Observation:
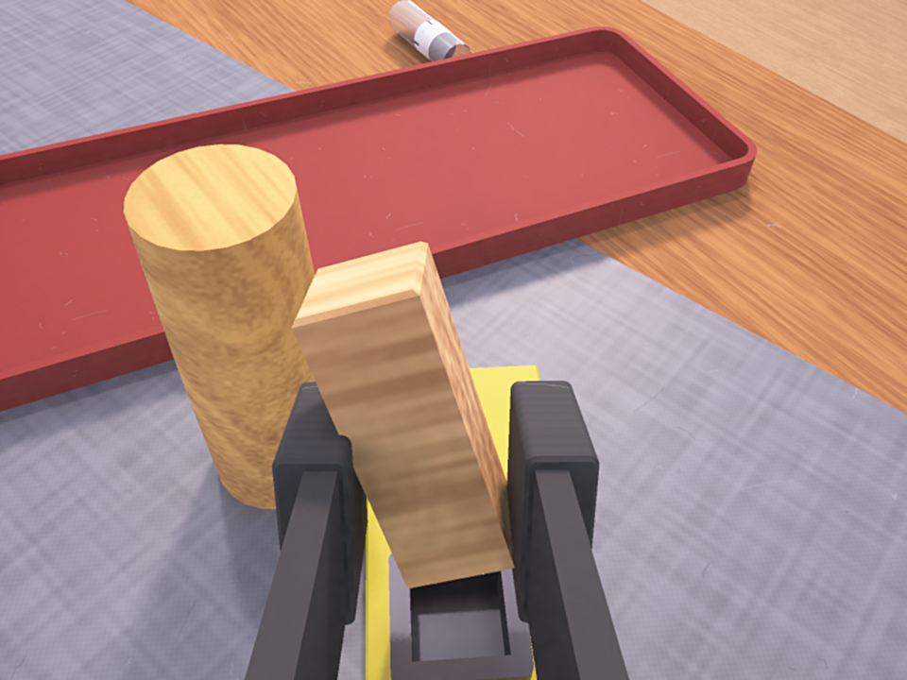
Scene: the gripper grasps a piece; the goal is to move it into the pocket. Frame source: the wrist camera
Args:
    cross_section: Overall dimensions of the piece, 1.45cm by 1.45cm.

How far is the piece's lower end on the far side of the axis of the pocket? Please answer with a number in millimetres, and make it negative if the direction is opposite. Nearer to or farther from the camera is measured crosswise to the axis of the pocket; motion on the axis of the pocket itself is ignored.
-0.2

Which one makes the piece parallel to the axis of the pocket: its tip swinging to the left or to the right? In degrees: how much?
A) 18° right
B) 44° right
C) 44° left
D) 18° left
D

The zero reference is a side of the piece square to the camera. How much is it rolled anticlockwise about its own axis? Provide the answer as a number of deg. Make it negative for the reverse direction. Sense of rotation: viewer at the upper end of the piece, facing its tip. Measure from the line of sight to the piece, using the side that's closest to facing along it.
-16

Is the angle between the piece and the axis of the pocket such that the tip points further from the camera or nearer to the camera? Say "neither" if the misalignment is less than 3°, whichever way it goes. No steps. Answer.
Nearer

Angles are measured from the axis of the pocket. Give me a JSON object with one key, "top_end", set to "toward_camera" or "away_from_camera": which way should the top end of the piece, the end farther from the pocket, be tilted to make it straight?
{"top_end": "toward_camera"}

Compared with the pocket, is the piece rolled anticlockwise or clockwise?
Clockwise

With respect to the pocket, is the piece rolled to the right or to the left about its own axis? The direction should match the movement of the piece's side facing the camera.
Left

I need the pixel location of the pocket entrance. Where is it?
[458, 609]

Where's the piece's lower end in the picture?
[462, 542]

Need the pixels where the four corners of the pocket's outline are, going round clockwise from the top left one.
[408, 567], [500, 562], [511, 654], [412, 661]

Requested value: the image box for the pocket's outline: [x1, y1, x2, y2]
[408, 562, 511, 661]

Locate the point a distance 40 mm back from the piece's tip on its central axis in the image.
[366, 289]

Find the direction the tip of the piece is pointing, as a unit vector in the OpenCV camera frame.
[0.28, 0.84, 0.46]

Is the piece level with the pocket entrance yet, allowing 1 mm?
No

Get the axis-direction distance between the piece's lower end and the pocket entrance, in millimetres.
23.7 mm

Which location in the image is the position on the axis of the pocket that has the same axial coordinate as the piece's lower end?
[461, 541]

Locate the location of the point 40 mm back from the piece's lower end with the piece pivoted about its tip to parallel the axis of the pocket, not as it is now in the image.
[472, 355]

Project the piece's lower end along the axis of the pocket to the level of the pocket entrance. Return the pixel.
[459, 610]
